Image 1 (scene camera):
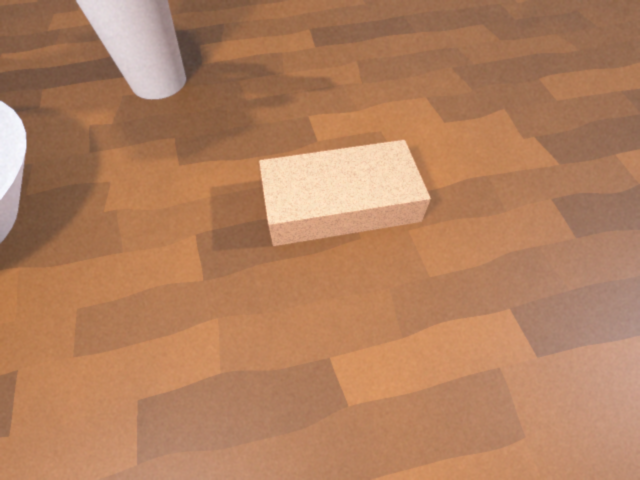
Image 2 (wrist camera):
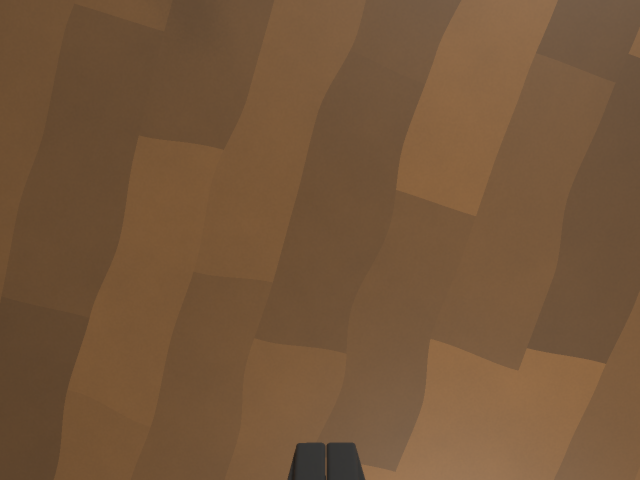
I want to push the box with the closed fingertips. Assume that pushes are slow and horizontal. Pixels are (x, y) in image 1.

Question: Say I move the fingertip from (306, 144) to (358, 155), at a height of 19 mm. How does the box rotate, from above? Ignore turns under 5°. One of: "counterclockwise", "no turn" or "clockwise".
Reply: clockwise
